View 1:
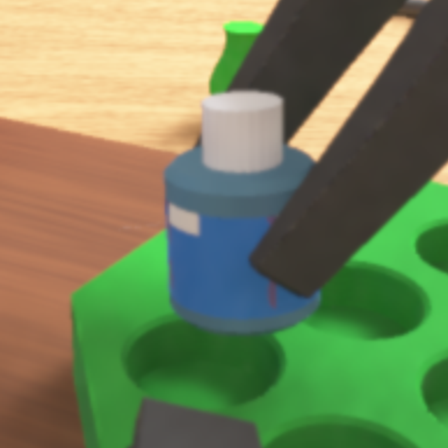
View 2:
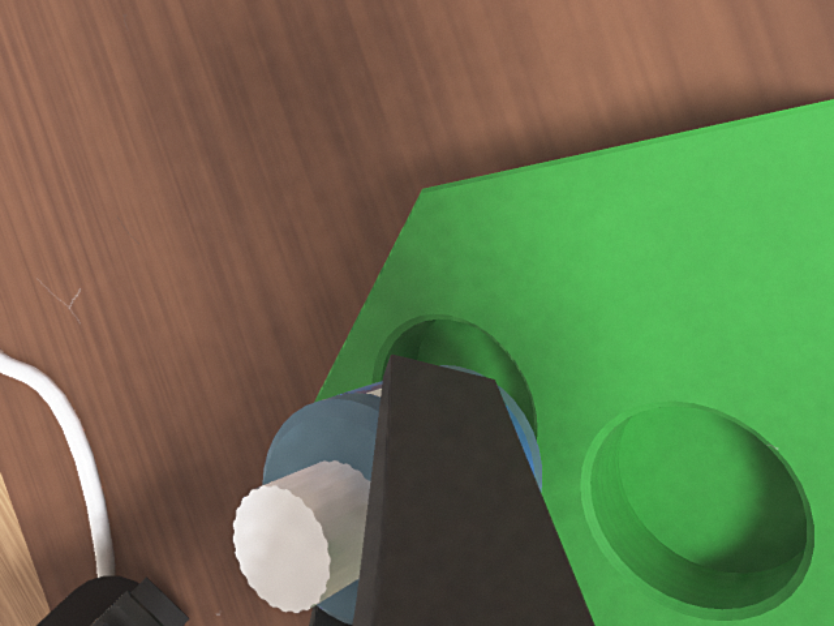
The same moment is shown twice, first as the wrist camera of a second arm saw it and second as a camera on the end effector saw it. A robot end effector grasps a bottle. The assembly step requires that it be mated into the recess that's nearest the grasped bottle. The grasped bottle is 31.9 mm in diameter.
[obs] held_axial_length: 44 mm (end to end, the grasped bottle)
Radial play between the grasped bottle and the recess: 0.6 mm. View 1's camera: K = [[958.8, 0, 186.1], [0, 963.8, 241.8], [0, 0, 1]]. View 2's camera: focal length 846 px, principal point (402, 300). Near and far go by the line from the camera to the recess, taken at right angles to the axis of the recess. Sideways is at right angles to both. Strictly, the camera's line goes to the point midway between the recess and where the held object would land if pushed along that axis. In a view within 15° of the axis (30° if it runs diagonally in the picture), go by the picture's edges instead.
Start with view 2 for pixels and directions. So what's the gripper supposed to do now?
Swing the bottle's back end 4° down in the image and 7° away from the camera, pivoting on its leading end. Shift the bottle 7.9 mm up in the image and 4.9 mm away from the camera. Then slide it straight in.
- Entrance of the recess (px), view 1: (203, 355)
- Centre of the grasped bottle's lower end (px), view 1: (244, 305)
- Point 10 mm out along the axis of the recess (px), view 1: (205, 316)
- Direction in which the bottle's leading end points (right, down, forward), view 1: [0.04, 0.93, 0.37]
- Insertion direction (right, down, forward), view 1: [-0.02, 0.87, 0.48]
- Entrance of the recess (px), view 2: (449, 409)
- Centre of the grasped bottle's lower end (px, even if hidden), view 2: (459, 457)
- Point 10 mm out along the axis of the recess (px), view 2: (417, 428)
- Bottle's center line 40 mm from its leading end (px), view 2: (302, 537)
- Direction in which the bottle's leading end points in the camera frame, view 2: [0.55, -0.10, 0.83]
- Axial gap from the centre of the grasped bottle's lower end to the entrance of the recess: 10.4 mm
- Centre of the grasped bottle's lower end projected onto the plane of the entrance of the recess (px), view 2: (491, 436)
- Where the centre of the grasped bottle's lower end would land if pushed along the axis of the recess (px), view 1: (241, 346)
